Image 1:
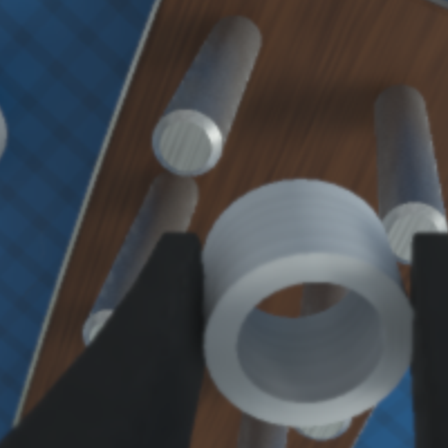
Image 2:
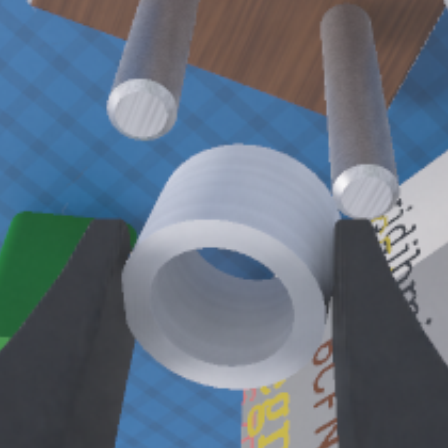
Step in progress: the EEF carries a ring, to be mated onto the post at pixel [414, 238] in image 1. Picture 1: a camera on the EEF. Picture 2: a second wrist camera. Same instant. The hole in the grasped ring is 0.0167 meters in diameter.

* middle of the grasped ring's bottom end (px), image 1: (296, 262)
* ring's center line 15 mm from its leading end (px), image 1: (308, 331)
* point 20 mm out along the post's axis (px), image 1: (421, 306)
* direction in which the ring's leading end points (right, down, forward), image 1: [-0.15, -0.47, 0.87]
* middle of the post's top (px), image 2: (140, 114)
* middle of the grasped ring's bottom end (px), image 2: (249, 226)
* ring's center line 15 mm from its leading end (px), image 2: (225, 295)
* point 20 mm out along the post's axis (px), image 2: (121, 195)
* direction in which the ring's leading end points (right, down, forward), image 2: [0.15, -0.50, 0.85]
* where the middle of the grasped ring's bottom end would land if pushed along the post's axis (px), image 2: (253, 147)
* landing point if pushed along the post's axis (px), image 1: (304, 203)

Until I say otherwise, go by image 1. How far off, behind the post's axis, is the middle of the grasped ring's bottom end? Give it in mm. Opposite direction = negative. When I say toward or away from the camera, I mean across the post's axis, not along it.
-5

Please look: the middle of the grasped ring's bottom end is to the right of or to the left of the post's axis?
left

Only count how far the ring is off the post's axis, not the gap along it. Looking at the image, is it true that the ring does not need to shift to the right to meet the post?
No

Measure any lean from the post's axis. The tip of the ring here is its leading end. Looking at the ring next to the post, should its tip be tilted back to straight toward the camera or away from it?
Its tip should be tilted back away from the camera.

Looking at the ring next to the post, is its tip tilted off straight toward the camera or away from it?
Its tip is tilted off toward the camera.

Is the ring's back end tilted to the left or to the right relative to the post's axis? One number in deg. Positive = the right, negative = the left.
+9

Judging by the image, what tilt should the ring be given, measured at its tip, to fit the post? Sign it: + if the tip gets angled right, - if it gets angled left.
9°

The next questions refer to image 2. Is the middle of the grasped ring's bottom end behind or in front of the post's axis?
behind

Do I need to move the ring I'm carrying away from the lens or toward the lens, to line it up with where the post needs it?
I need to move it toward the lens.
